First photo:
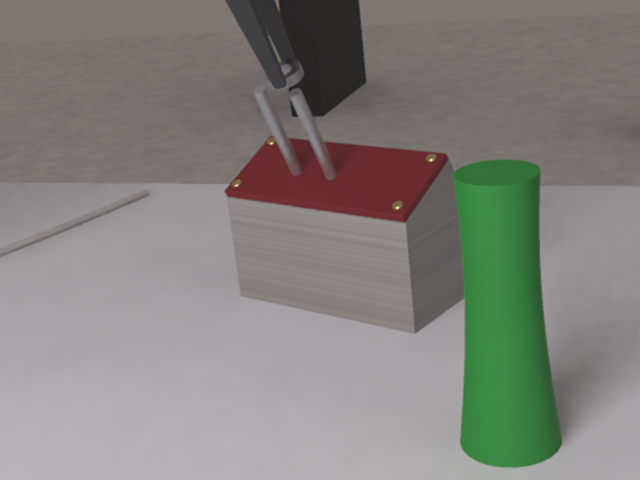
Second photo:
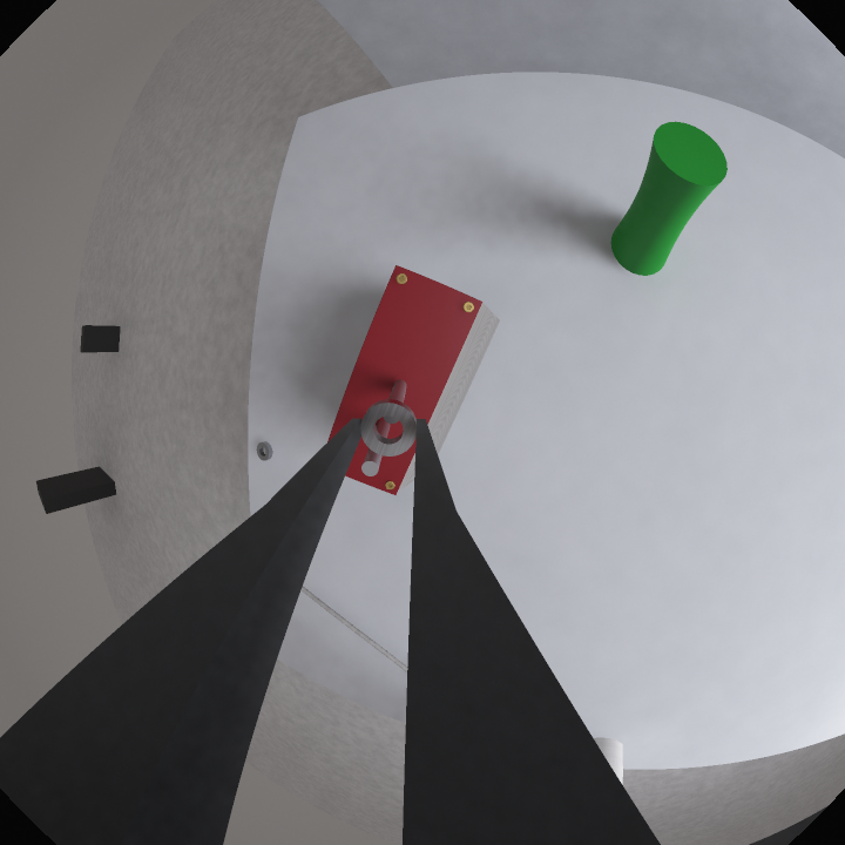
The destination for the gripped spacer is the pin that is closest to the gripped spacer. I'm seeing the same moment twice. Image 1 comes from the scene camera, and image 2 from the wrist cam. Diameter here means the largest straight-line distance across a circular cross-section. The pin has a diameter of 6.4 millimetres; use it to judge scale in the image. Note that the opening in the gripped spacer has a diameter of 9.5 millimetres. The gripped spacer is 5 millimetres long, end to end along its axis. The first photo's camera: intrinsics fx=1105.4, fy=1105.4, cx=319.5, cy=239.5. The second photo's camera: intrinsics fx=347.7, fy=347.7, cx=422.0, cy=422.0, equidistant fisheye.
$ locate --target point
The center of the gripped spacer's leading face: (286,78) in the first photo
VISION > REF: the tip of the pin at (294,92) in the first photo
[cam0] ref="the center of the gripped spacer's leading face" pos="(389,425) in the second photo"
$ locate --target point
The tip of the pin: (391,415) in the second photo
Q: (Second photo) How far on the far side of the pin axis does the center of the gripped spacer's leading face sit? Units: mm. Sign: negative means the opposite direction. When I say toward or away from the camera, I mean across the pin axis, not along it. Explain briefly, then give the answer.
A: The second photo: leading end at (389,425), pin at (391,415)
The first photo: leading end at (286,78), pin at (294,92)
Let g be the gap along the axis, d the offset away from the second photo's camera, and s the offset to the right in the second photo
s ≈ 0.3 mm
In the second photo it looks 3.4 mm out along the axis: 0.29 g + 0.96 d = 3.4
In the first photo it looks 7.4 mm out along the axis: 0.87 g + 0.32 d - 0.38 s = 7.4
Solving: g = 8.3 mm, d = 1.0 mm
Final answer: +1.0
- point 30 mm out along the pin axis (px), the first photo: (271,40)
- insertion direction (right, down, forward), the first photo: [0.34, 0.72, 0.61]
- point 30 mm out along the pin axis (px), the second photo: (383,445)
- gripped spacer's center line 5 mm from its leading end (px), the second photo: (388,430)
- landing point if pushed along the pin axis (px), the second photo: (391,418)
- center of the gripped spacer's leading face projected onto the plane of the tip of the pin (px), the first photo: (292,92)
